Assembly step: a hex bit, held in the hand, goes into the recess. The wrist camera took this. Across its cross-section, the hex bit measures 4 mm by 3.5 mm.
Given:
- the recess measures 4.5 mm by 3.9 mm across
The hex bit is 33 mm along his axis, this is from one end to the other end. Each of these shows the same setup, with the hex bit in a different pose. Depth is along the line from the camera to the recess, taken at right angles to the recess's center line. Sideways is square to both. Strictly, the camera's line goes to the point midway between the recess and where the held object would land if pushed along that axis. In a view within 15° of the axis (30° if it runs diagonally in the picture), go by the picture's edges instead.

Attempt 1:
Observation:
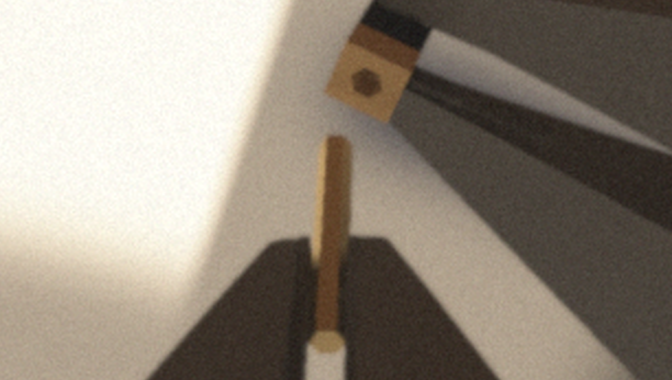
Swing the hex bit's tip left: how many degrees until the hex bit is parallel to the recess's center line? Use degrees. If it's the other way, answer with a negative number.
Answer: -15.0

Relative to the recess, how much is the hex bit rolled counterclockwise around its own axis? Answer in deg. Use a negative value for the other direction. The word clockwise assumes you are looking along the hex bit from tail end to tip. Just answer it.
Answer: 23.8
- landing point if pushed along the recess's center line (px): (364, 92)

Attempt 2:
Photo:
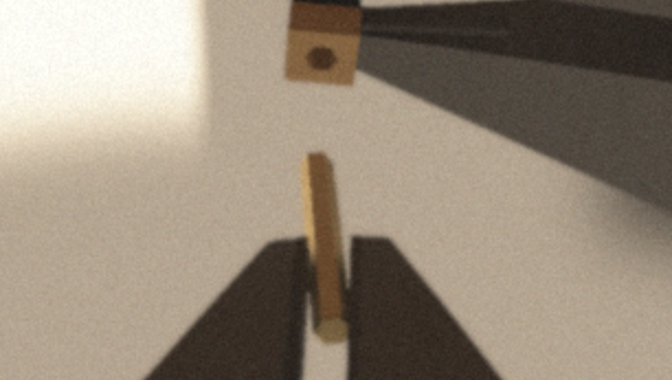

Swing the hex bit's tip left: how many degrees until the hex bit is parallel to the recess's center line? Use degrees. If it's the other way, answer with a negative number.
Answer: -5.0

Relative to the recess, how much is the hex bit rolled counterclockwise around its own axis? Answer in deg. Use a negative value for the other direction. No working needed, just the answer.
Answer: 8.6

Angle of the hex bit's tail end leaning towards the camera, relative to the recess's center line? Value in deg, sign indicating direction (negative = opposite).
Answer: 15.8
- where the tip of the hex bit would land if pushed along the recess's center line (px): (323, 71)

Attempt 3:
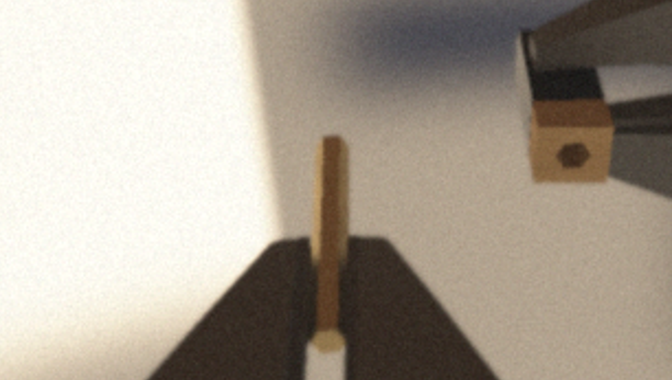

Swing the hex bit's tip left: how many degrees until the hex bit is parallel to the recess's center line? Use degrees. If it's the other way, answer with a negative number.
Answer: -1.0

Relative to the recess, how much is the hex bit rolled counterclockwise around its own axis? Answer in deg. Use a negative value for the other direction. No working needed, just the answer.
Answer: 1.4

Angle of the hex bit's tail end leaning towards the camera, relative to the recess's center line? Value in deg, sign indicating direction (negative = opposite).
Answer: 0.1
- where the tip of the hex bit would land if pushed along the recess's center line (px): (333, 132)

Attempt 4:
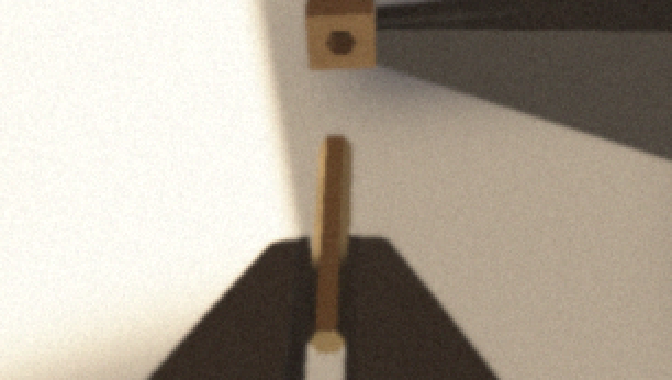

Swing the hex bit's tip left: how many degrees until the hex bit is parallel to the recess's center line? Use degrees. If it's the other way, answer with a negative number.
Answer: 0.0

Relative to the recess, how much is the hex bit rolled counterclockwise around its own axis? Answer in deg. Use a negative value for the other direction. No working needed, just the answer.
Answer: 0.0

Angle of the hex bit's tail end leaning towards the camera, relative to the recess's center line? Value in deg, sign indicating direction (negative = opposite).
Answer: 0.0
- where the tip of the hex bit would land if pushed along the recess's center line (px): (340, 42)

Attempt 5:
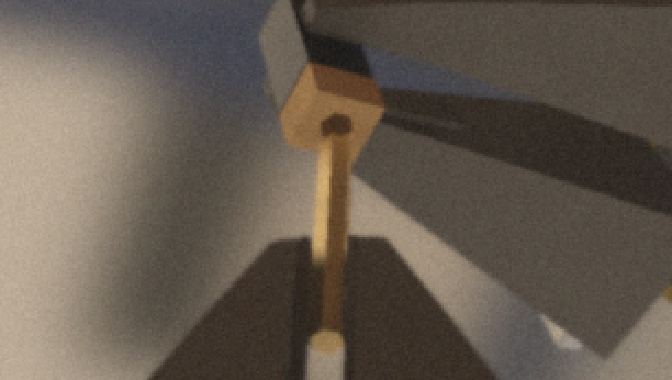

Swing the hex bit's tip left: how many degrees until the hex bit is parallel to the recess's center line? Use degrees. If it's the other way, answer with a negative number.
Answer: 11.7

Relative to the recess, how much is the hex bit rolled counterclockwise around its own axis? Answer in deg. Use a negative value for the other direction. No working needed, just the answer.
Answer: 9.9

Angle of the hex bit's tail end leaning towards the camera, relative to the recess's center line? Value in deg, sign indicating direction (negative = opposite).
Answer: 7.1
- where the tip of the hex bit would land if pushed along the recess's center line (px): (332, 133)

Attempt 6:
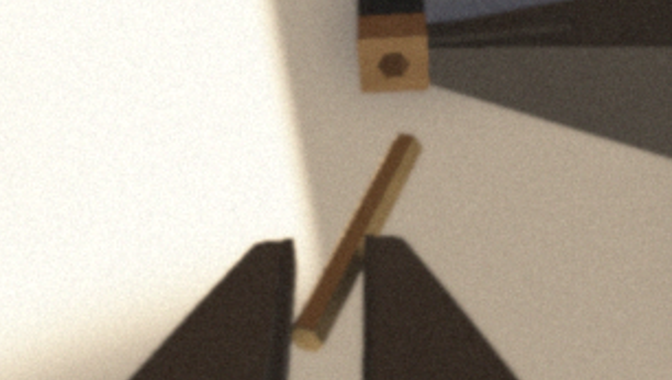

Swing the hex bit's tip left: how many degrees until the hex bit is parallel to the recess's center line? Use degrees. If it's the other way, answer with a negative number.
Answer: 19.5

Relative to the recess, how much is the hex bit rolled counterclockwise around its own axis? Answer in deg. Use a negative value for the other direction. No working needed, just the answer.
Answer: -1.0

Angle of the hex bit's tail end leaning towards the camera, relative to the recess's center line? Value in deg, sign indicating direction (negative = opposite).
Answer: -1.1
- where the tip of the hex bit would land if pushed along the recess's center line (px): (404, 55)

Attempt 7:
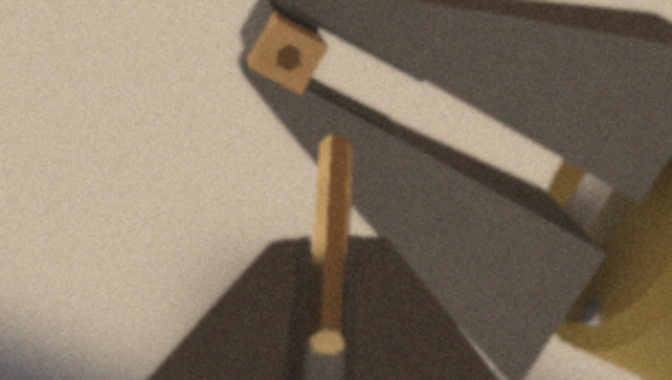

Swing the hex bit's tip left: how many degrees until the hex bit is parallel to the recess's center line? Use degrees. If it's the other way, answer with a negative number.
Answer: 15.7

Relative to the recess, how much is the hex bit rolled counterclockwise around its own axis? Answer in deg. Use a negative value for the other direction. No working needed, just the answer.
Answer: 18.1

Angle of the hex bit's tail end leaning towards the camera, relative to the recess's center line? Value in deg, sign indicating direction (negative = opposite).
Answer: -12.1
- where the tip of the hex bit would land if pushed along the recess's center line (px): (292, 51)
